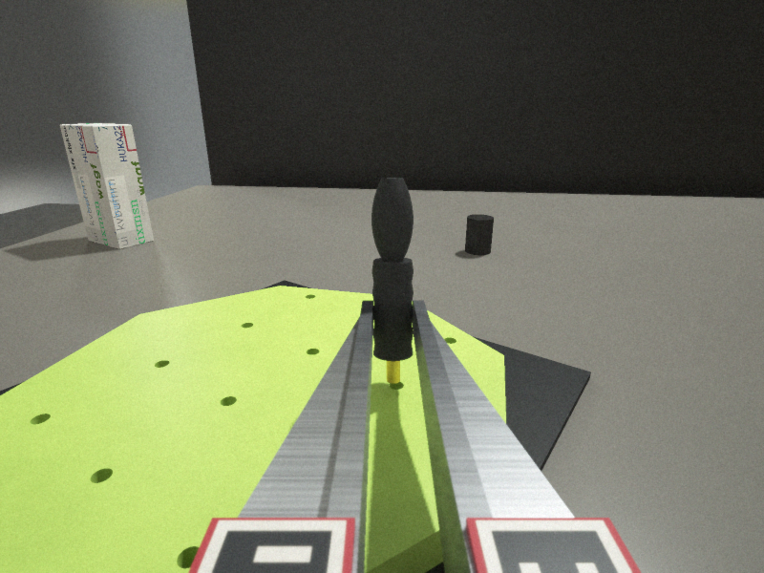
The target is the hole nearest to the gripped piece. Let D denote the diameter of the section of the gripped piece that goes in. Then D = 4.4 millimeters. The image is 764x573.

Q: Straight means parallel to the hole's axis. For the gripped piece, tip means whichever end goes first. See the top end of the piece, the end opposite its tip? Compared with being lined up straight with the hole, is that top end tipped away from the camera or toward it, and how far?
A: Away from the camera, 8 degrees.
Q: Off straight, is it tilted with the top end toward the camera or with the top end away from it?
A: Top away
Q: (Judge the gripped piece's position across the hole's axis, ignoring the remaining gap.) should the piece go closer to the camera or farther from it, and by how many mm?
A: farther from the camera, 1 mm
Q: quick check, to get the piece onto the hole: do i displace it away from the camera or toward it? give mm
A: away from the camera, 1 mm
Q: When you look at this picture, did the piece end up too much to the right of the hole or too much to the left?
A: left
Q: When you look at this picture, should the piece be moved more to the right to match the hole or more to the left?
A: right
